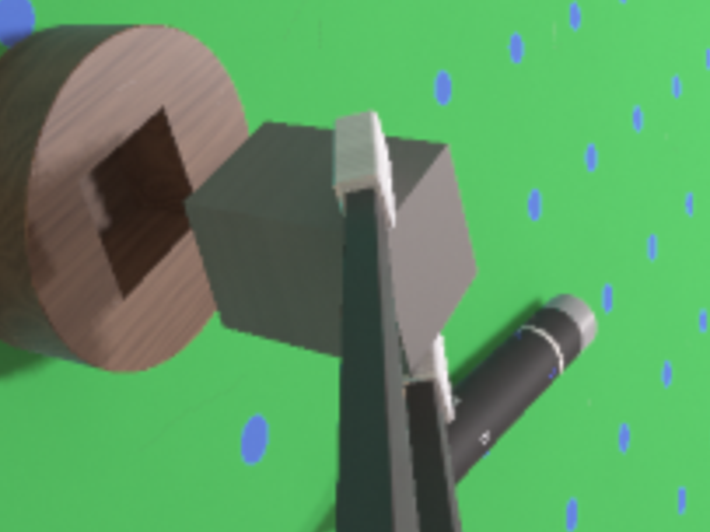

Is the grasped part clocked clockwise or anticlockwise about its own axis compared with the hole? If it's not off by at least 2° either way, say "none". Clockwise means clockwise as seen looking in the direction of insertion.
none
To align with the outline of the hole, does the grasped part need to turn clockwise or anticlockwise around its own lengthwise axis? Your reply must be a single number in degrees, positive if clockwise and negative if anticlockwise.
0.0
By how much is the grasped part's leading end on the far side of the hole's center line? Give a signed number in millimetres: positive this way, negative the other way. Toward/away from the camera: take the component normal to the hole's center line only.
1.3
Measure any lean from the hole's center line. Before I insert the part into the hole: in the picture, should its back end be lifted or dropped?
Lifted
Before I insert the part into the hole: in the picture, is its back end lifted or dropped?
Dropped
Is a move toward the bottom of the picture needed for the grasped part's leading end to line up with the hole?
no
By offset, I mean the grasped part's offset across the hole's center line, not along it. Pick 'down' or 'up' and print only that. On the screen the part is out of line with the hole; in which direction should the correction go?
up
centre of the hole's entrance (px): x=144, y=200
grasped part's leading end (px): x=244, y=221
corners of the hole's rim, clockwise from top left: x=78, y=181, x=163, y=105, x=202, y=217, x=123, y=301
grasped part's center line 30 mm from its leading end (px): x=390, y=249
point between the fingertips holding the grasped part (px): x=388, y=229
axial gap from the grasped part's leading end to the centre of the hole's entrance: 23.5 mm
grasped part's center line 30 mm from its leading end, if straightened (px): x=389, y=240
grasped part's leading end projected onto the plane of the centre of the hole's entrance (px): x=147, y=208
